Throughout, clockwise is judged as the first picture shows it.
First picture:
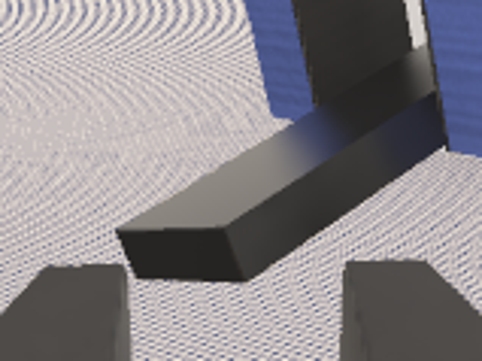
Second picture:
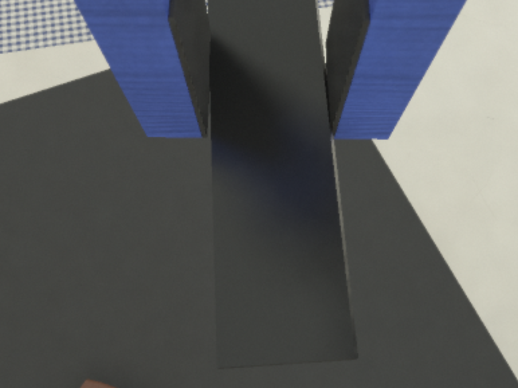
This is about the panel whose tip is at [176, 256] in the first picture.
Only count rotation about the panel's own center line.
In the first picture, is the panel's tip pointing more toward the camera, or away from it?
toward

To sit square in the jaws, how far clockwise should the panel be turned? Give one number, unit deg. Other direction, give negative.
12

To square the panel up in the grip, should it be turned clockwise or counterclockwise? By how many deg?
12° clockwise
